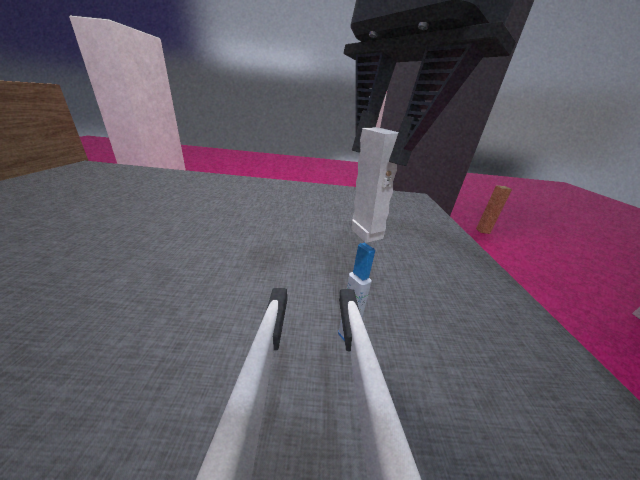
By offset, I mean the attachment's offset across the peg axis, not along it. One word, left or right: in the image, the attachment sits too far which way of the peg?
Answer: left
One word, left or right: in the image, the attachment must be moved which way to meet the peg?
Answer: right
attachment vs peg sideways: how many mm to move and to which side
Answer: 2 mm, right
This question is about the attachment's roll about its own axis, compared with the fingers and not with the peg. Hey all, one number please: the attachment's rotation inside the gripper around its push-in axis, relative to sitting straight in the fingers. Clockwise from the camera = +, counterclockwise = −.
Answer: 12°
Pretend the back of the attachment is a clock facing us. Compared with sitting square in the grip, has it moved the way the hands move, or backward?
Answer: It has moved the way the hands move, 12°.
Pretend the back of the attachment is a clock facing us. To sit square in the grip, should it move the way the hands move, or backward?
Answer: It should move backward, 12°.
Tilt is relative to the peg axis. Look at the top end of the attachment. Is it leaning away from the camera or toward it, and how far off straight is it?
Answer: Toward the camera, 3 degrees
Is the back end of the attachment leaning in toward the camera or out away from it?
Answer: toward
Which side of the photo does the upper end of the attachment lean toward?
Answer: The left.
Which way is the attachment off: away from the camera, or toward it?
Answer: toward
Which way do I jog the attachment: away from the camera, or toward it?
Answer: away
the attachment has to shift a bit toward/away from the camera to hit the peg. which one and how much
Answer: away, 3 mm
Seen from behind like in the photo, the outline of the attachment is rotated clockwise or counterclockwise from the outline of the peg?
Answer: clockwise
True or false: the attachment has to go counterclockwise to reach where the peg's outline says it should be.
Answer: True.
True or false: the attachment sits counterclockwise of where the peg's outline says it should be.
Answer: False.
